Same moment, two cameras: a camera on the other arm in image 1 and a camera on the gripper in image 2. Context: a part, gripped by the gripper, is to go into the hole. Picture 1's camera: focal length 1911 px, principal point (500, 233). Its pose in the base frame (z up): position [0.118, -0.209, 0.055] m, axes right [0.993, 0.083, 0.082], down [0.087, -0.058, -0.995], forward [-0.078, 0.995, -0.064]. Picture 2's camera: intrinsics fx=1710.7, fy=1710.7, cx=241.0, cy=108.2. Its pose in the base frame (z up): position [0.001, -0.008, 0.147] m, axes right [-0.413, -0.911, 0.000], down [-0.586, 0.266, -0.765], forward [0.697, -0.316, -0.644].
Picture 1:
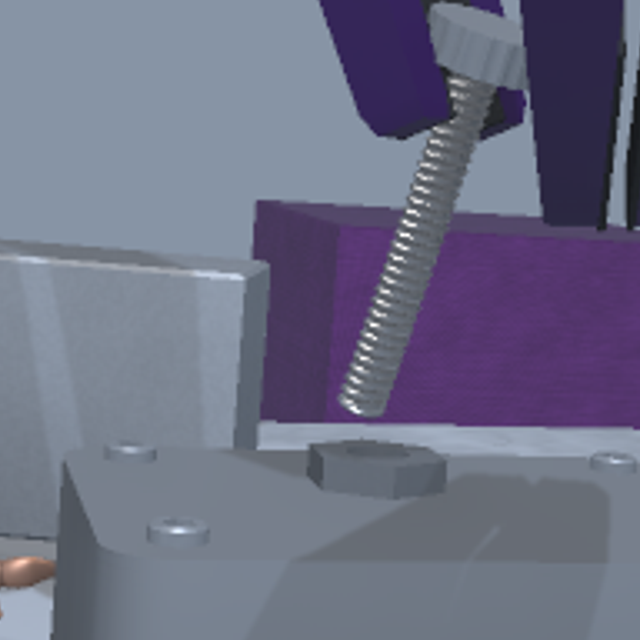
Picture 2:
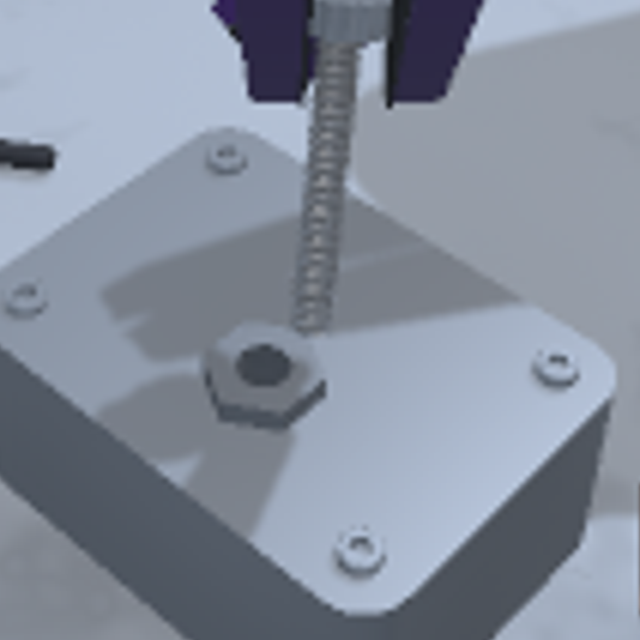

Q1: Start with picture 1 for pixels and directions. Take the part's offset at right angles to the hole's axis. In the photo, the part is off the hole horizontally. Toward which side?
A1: The left side
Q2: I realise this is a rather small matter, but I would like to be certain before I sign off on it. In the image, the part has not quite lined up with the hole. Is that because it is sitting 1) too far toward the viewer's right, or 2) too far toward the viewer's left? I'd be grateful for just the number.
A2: 2
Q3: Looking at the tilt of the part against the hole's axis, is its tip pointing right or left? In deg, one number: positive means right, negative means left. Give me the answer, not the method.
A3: -13
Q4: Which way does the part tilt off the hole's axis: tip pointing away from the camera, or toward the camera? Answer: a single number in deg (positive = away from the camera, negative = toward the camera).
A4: 14
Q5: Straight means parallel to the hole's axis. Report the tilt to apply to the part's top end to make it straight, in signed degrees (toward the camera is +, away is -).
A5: -14°
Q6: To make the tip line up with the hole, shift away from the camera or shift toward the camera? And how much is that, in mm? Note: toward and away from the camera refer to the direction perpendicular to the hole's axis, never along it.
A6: 4.0 mm away
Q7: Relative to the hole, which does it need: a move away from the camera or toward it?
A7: away
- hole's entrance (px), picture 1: (377, 452)
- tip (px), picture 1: (360, 407)
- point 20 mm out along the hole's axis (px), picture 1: (396, 211)
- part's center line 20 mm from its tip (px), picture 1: (438, 180)
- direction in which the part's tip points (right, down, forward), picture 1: [-0.32, 0.90, 0.28]
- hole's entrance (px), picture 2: (263, 365)
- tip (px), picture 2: (310, 329)
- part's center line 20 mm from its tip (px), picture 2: (331, 127)
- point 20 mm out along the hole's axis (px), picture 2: (265, 209)
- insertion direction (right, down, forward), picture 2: [0.00, 0.77, 0.64]
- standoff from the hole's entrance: 4.3 mm
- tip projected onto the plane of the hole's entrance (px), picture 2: (309, 360)
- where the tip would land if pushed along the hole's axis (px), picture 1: (356, 460)
